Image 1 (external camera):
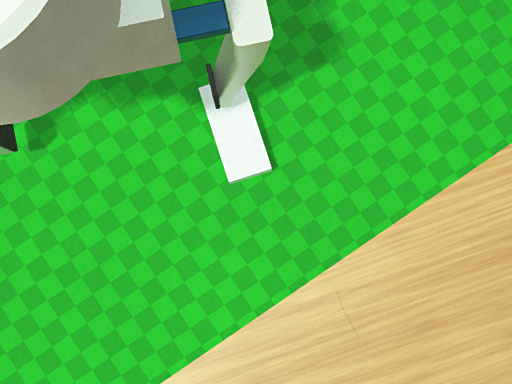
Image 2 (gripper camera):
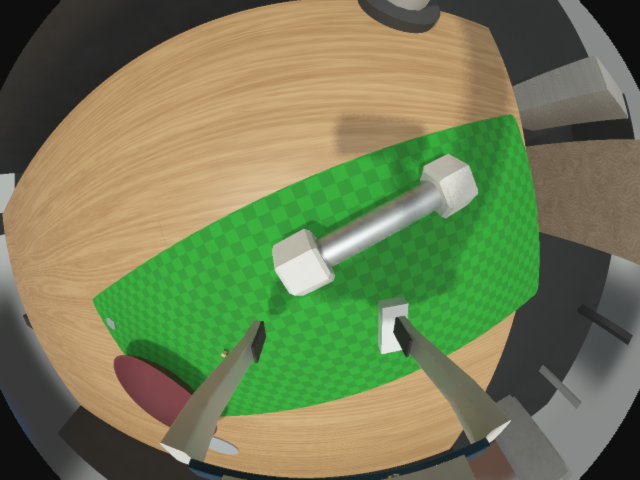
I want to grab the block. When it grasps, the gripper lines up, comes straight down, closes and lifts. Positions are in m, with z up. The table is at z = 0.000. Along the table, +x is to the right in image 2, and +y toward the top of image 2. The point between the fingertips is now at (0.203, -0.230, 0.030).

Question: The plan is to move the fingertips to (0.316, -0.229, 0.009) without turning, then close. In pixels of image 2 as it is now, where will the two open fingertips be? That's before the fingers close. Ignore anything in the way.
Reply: (391, 312) and (478, 299)

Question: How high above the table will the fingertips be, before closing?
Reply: 0.009 m

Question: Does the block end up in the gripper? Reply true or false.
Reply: false
